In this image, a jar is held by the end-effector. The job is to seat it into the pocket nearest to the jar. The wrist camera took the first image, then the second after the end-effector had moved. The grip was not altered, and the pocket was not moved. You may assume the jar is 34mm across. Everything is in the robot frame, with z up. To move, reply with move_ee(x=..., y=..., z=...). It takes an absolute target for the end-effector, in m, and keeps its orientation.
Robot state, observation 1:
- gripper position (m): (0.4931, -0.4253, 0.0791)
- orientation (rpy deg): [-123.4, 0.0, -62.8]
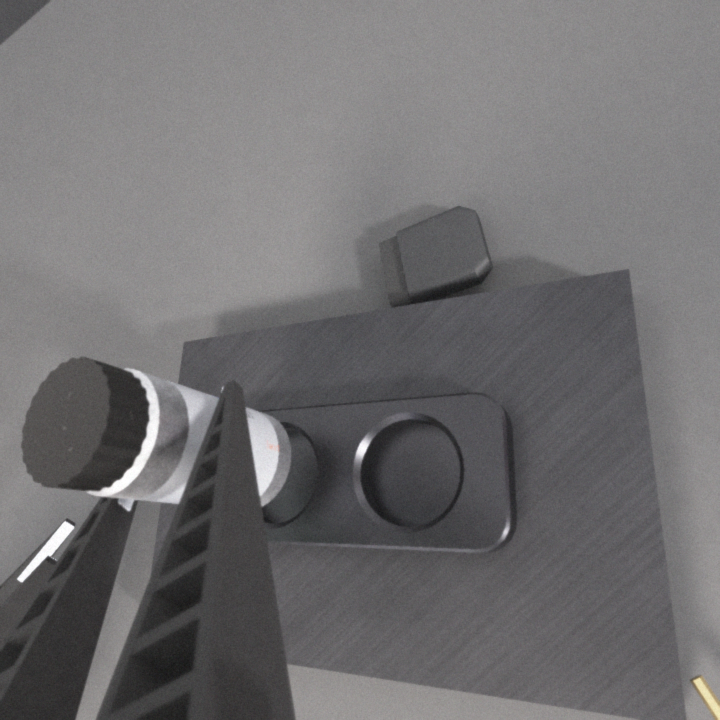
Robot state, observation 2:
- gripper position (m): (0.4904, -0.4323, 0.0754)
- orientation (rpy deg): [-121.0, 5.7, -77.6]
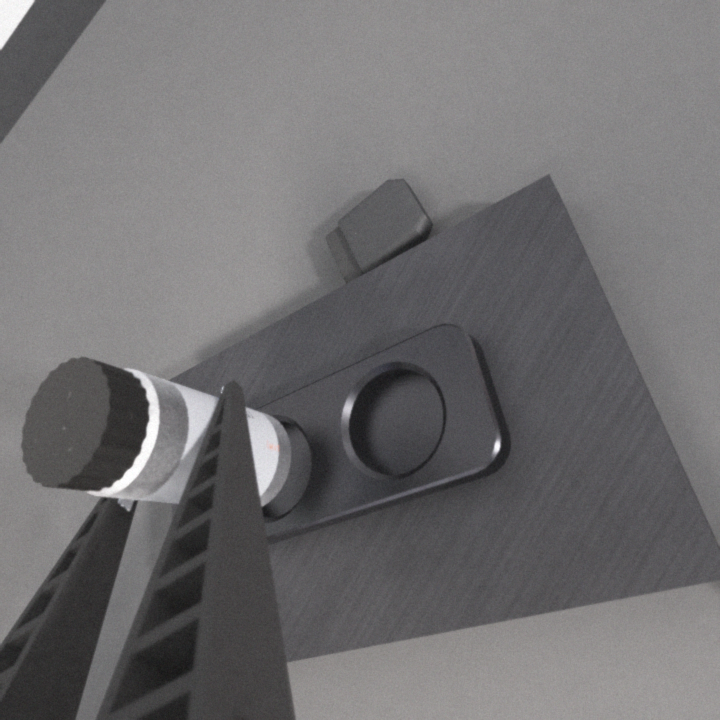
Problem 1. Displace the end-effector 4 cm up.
move_ee(x=0.4904, y=-0.4323, z=0.1154)
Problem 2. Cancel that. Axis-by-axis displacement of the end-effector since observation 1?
(-0.0027, -0.0070, -0.0037)
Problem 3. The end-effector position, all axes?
(0.4904, -0.4323, 0.0754)
